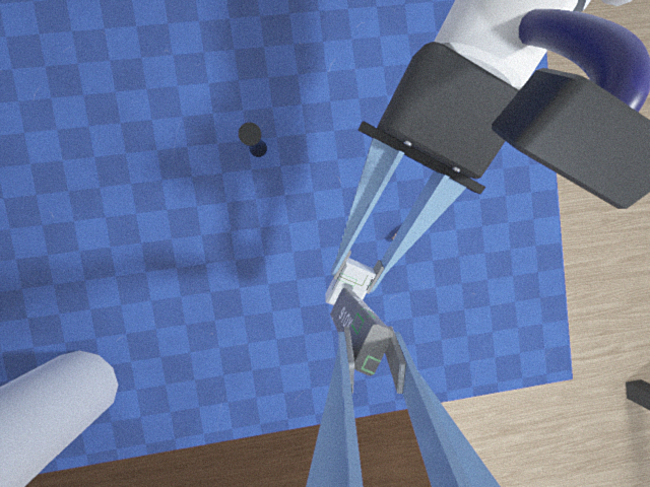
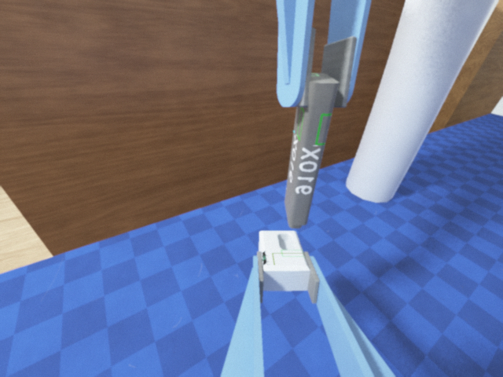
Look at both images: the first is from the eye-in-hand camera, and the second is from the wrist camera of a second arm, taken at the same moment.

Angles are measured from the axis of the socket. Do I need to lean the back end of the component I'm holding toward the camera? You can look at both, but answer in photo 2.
No.
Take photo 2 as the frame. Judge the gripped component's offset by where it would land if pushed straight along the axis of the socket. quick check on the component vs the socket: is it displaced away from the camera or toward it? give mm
away from the camera, 1 mm
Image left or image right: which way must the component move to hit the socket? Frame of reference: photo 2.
Image left
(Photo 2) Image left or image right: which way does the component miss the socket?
Image right
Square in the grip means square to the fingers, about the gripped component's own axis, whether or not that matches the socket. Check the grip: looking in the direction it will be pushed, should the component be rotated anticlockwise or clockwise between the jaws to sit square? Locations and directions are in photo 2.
It should be rotated anticlockwise between the jaws.
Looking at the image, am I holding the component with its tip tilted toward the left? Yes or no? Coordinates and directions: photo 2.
Yes
